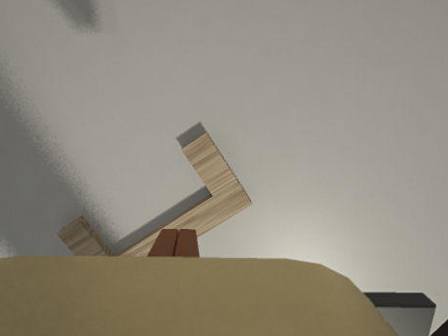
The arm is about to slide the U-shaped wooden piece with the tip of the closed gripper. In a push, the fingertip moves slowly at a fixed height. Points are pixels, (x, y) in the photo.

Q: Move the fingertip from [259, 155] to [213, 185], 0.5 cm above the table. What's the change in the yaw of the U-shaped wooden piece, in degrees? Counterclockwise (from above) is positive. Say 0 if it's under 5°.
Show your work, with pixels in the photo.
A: In the photo, it goes mostly left.
The center of mass is at [160, 225].
The push's line passes through the center of mass.
Pushing left, through the center of mass, slides it with almost no turn.
Answer: 0
